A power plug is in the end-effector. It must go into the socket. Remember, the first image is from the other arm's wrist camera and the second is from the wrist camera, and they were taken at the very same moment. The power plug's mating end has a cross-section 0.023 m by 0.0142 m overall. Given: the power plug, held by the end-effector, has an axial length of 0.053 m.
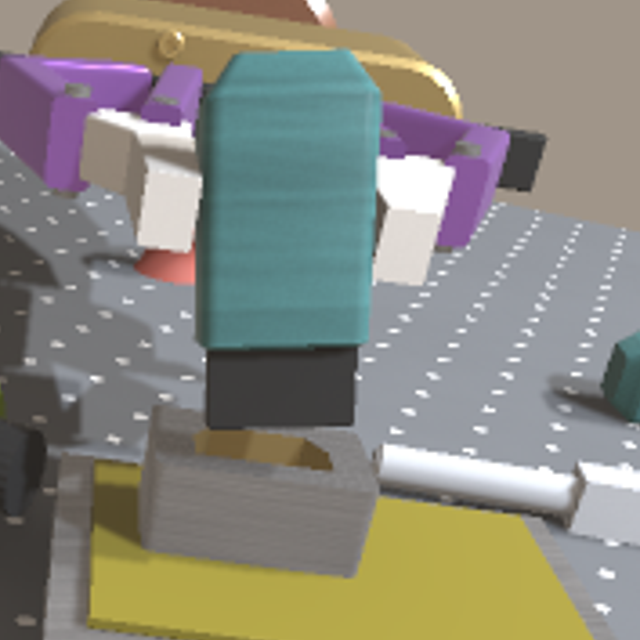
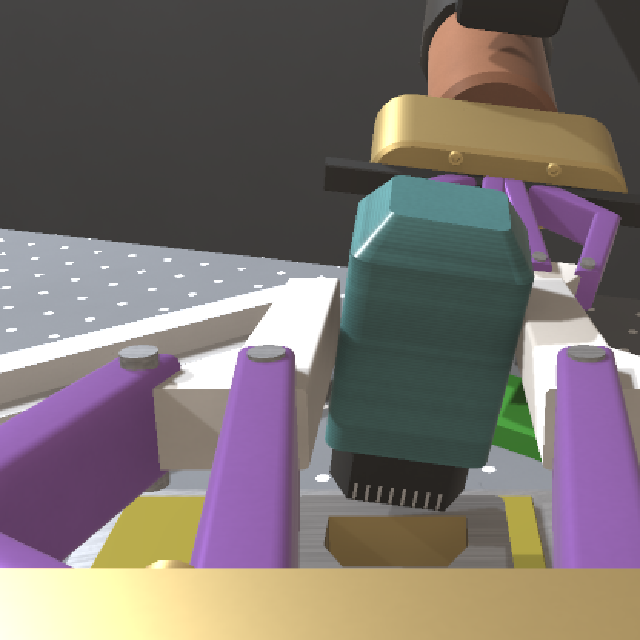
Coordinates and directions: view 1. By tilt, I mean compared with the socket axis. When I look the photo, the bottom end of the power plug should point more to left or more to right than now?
left
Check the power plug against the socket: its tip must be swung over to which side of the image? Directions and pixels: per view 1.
Left
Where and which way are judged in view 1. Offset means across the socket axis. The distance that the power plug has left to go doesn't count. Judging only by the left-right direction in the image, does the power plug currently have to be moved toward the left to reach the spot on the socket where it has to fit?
Yes
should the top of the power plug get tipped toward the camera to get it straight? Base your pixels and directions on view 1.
yes
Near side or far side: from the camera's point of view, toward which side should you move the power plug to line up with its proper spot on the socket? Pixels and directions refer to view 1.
Far side
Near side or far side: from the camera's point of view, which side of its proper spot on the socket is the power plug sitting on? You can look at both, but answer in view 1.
Near side
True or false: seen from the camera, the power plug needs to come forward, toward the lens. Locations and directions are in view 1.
False
